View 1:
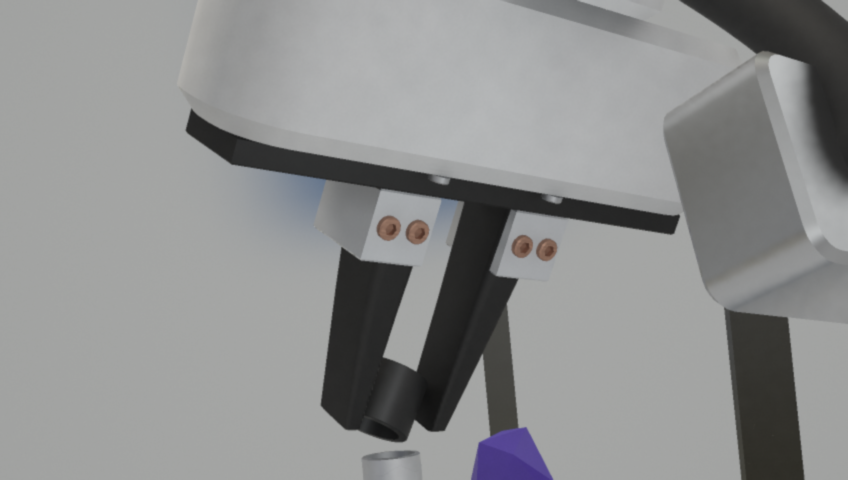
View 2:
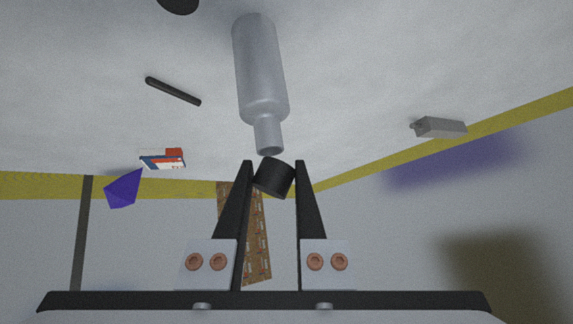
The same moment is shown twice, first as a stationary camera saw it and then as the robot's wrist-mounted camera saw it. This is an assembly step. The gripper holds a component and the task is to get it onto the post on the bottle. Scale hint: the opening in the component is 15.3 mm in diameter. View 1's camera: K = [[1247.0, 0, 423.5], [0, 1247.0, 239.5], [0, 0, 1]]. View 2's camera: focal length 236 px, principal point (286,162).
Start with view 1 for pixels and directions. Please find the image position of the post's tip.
(390,454)
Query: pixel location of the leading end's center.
(370,426)
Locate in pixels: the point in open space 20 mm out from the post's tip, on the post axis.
(383,374)
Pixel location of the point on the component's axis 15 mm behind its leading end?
(391,372)
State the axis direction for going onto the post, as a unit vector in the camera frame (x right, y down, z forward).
[0.09, 1.00, -0.04]
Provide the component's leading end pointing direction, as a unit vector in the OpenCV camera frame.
[-0.34, 0.86, -0.37]
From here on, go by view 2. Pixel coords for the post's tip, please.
(270,151)
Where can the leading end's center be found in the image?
(279,165)
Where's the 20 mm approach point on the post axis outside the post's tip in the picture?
(275,188)
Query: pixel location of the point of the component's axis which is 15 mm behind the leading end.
(267,191)
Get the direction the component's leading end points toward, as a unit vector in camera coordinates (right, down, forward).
[0.40, -0.87, 0.29]
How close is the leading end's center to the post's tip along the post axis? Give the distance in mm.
7.3 mm
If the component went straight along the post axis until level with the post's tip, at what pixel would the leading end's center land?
(277,152)
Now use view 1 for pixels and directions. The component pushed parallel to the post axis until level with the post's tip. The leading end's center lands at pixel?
(373,456)
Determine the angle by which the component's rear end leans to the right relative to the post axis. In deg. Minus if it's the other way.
+25.8
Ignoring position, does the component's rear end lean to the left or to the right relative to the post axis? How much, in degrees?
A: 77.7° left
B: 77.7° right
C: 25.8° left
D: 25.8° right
D
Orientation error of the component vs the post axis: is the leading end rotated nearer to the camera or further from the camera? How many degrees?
nearer, 20.3°
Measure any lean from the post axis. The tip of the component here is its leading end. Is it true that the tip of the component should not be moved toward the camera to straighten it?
Yes
